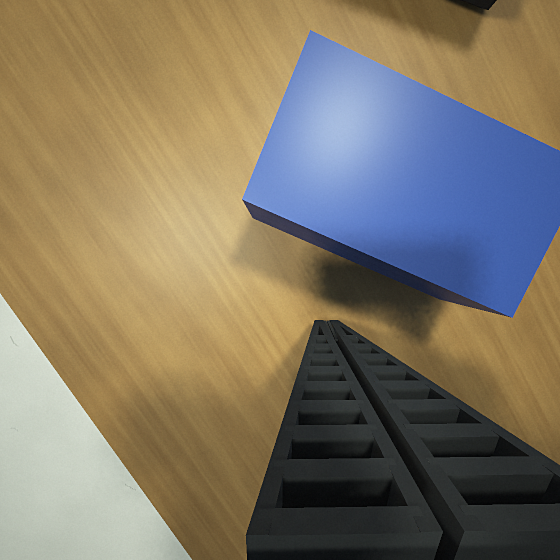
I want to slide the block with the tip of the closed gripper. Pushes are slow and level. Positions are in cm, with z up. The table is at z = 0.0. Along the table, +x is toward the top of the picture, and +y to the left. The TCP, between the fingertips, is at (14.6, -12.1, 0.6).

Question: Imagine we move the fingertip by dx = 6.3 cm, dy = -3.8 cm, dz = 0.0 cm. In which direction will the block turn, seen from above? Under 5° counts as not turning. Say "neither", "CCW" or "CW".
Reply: CCW
